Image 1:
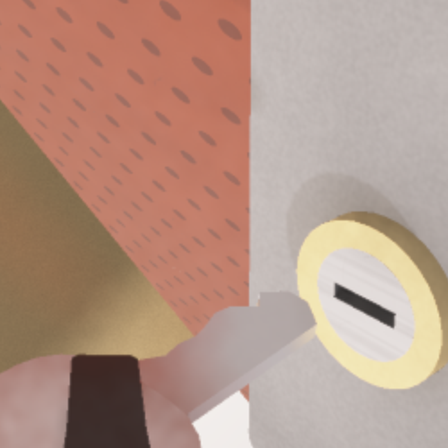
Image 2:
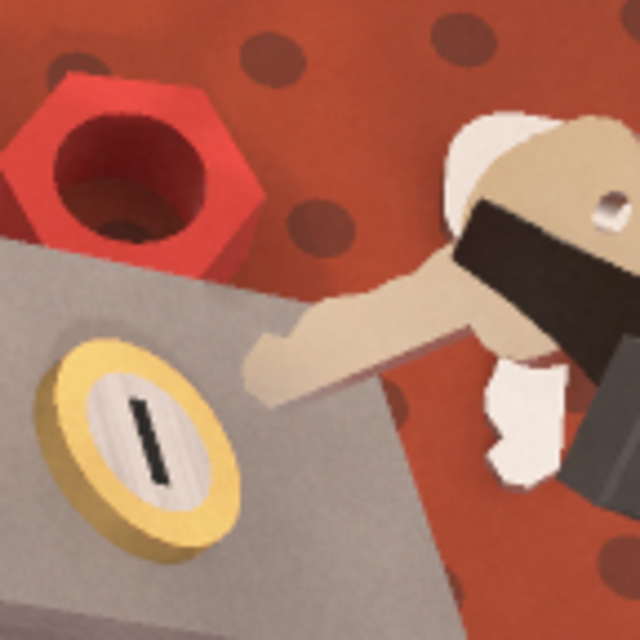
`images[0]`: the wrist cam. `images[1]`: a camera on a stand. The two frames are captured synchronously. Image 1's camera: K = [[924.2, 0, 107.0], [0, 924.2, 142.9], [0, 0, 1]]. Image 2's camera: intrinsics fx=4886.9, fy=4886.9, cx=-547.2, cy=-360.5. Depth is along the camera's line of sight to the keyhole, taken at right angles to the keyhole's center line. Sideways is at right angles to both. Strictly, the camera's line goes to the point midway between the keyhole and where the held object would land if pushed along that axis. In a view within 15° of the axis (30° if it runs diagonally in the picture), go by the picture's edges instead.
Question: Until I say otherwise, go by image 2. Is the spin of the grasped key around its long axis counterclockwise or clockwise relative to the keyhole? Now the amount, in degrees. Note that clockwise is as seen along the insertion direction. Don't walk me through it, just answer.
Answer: 7° clockwise

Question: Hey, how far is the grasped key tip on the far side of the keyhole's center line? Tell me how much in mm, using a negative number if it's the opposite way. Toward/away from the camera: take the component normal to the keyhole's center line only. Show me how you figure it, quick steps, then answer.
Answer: Image 2: tip at (249, 378), keyhole at (149, 441)
Image 1: tip at (296, 303), keyhole at (363, 304)
Let g be the gap along the axis, d the offset away from image 2's camera, and s the offset downward in image 2
s ≈ 1.1 mm
In image 2 it looks 11.0 mm out along the axis: 0.8 g + 0.6 d = 11.0
In image 1 it looks -3.9 mm across the axis (down is positive): -0.97 d + 0.23 s = -3.9
Solving: g = 10.5 mm, d = 4.3 mm
Answer: 4.3

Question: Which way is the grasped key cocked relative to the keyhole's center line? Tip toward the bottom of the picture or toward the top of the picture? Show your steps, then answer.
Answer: Tip at (249, 378)
30 mm back along its center line: (502, 269)
If it were straight, that would be at (464, 210)
The difference has a component of 69.9 px toward the bottom of the picture
At about 11.45 px/mm, that's 69.9 / 11.45 = 6.1 mm
Its tail end leans asin(6.1 / 30) = 12° that way, so its tip points toward the top of the picture
Answer: Up

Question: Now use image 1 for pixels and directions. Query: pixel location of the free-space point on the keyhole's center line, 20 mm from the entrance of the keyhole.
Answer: (247, 371)

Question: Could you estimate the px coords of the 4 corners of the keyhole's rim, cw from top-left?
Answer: (334, 281), (395, 313), (394, 329), (333, 297)

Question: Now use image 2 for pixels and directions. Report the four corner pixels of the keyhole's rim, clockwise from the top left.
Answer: (126, 396), (144, 400), (171, 487), (153, 483)

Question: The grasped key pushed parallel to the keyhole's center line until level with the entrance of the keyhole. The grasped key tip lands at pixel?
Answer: (178, 434)

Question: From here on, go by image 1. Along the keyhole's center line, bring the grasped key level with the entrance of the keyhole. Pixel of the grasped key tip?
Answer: (356, 271)

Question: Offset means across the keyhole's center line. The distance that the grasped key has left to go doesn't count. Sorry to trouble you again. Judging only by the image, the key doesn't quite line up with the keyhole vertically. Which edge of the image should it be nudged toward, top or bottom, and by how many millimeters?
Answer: Bottom, 4.0 mm
